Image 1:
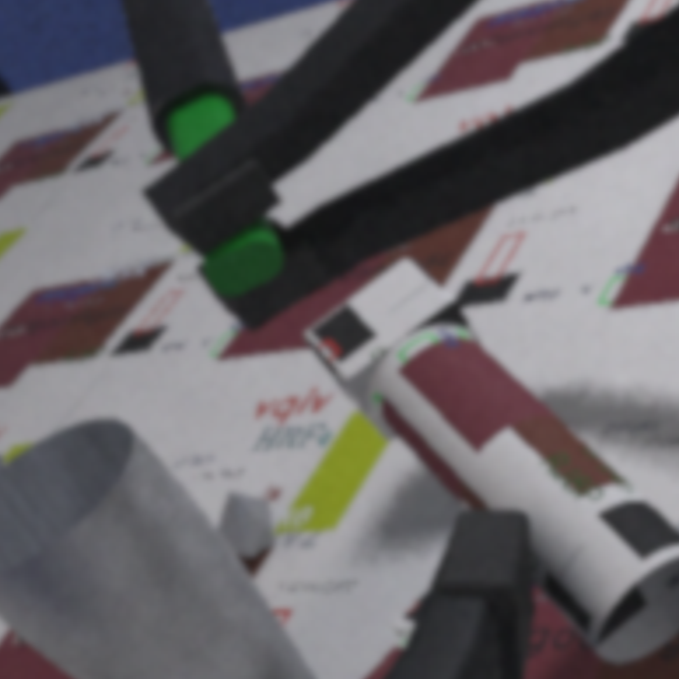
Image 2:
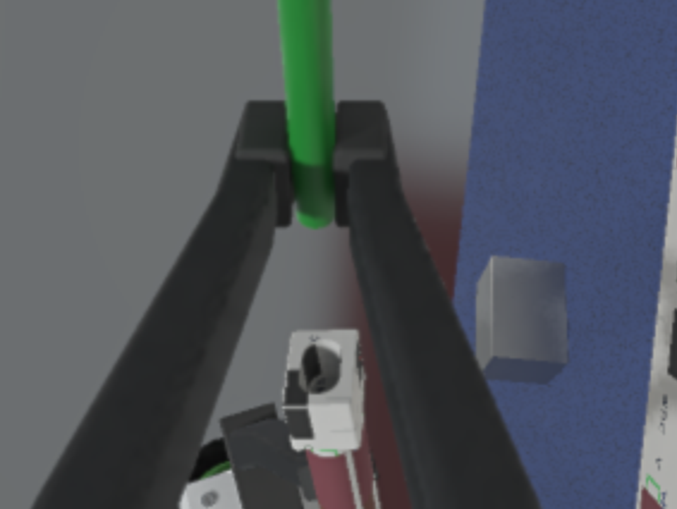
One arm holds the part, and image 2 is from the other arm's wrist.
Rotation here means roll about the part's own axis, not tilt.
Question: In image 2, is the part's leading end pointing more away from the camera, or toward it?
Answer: Toward
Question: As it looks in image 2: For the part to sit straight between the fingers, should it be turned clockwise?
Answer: No
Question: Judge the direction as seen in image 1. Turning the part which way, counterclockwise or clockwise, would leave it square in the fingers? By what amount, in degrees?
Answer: Clockwise, 20°
